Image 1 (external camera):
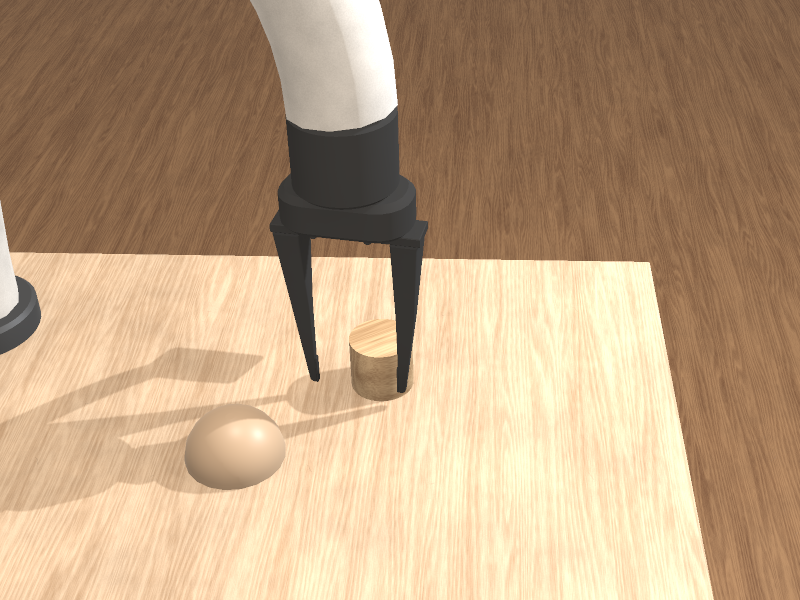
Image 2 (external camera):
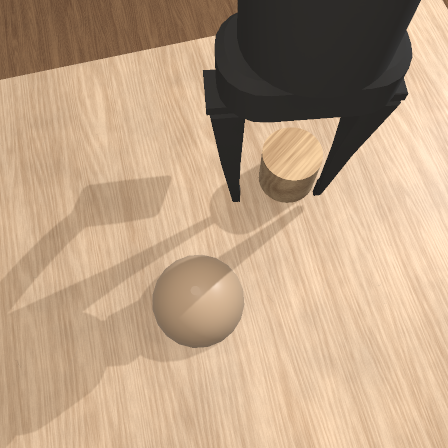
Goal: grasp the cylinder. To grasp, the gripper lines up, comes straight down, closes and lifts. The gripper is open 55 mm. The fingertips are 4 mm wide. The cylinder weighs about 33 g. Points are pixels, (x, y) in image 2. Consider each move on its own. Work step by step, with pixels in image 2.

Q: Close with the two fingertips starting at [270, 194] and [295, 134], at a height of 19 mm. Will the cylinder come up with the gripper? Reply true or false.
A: Way in: clear.
The fingers overlap it by 19 mm from their tips.
Width at the pads: 41 mm
Once gripped, the pads press on it about 5° from head-on.
Weight: about 33 g
Center of mass: [289, 166], 5 mm horizontally from the middle of where it's gripped
The pads can hold that.
Answer: true

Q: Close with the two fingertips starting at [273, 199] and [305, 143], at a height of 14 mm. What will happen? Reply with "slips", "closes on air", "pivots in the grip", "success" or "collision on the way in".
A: Way in: clear.
The fingers overlap it by 23 mm from their tips.
Width at the pads: 42 mm
Once gripped, the pads press on it head-on.
Weight: about 33 g
Center of mass: [289, 166], 2 mm horizontally from the middle of where it's gripped
The pads can hold that.
Answer: success
